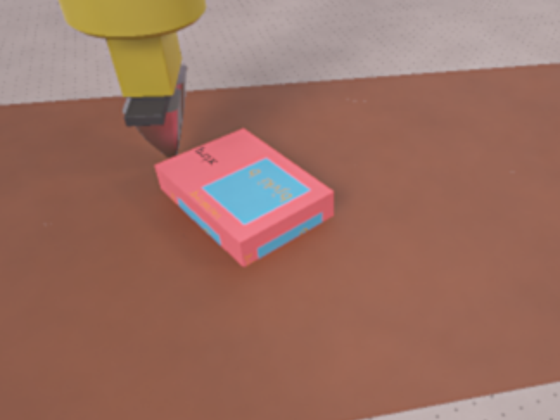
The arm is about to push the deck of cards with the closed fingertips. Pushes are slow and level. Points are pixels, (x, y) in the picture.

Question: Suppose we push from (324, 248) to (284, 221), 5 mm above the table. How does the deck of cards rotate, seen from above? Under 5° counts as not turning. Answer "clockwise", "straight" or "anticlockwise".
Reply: straight
